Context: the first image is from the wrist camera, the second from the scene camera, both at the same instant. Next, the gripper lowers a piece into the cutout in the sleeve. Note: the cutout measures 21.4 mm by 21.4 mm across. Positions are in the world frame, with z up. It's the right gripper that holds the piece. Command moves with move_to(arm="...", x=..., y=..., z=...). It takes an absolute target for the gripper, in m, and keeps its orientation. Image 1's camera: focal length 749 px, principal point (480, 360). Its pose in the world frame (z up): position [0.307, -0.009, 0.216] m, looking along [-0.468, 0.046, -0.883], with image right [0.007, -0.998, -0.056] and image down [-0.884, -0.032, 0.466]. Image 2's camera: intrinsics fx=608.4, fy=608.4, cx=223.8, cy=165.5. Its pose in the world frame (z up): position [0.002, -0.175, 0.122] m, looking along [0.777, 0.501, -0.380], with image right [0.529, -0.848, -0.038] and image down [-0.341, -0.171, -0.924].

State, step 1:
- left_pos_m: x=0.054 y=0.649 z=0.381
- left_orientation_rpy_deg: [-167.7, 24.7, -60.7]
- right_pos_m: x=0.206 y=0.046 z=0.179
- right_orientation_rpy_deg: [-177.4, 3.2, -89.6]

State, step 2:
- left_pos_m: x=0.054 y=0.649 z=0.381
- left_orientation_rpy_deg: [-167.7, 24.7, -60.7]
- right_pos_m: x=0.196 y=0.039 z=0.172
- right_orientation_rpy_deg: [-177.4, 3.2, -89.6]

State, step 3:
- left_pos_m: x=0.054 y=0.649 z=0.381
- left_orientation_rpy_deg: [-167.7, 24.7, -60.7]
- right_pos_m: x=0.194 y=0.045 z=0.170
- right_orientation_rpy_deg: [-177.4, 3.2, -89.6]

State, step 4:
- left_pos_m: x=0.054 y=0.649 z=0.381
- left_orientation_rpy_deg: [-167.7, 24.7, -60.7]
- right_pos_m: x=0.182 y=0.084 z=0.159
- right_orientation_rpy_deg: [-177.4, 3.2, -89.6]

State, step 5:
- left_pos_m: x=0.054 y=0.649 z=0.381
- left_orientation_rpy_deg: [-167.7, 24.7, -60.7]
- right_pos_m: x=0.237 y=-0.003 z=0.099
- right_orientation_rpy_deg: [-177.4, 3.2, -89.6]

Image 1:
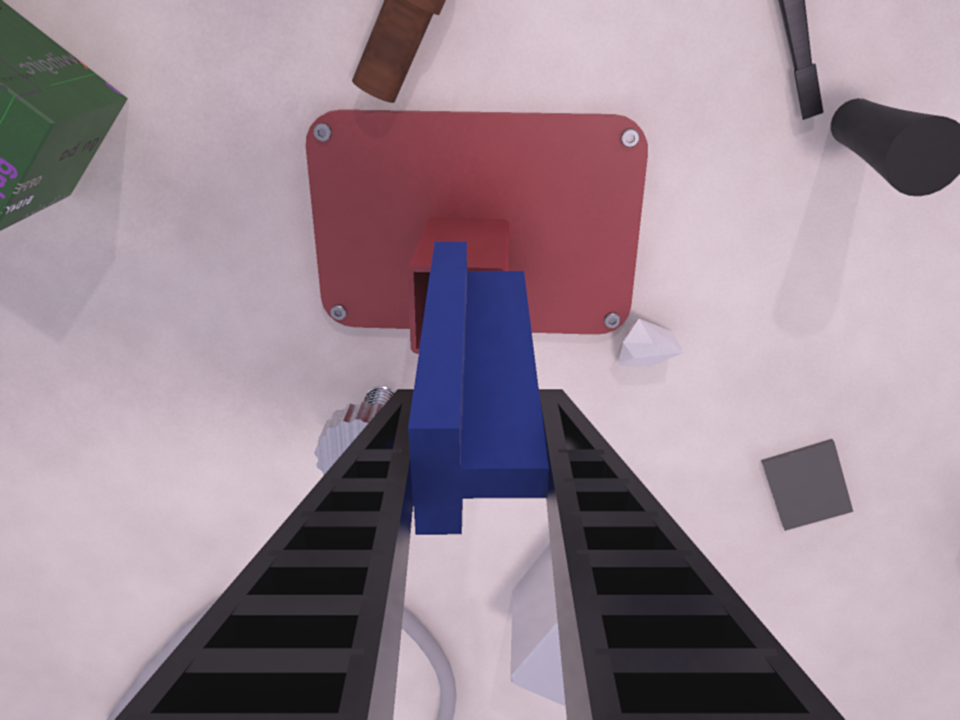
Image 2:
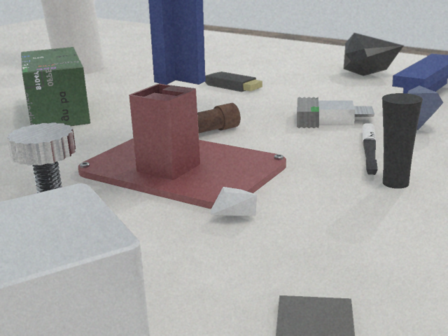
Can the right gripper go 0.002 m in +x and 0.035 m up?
move_to(arm="right", x=0.239, y=-0.003, z=0.134)
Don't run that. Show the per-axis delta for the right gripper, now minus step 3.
x=0.043 y=-0.048 z=-0.071
